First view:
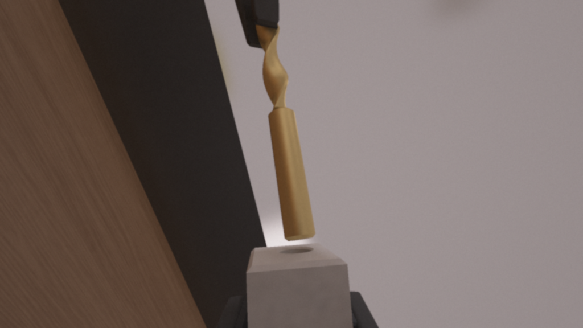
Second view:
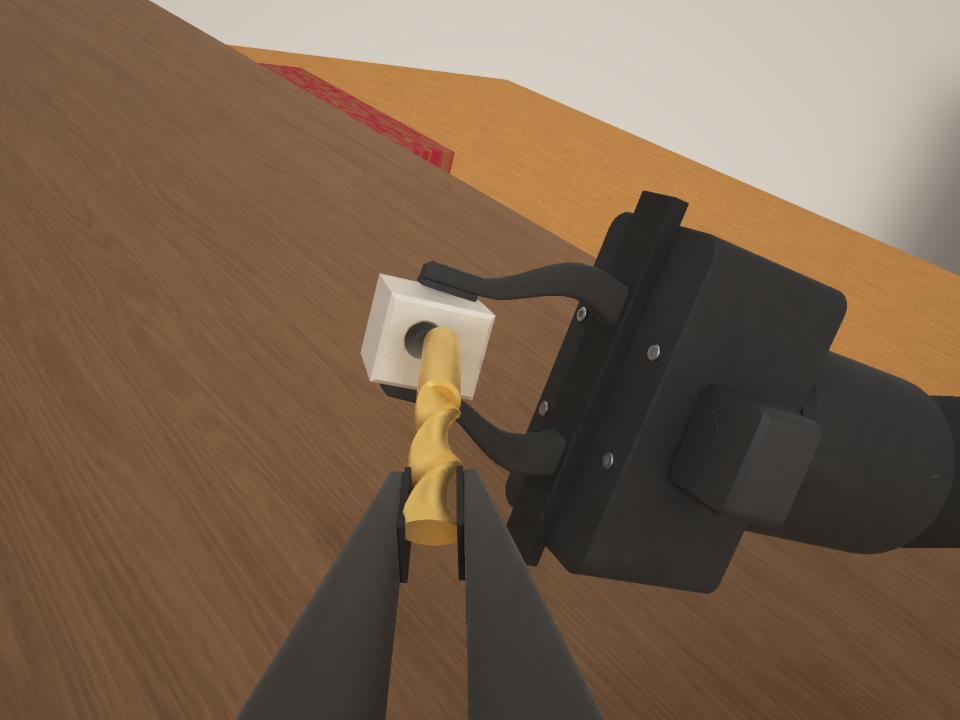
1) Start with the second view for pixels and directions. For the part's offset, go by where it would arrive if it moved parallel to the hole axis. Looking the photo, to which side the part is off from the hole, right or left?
Right
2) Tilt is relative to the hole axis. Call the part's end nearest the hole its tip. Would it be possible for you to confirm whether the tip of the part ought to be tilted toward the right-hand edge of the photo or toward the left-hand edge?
It ought to be tilted toward the left-hand edge.
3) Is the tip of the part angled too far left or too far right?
Too far right
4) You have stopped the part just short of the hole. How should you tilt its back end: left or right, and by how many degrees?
Right, 12°
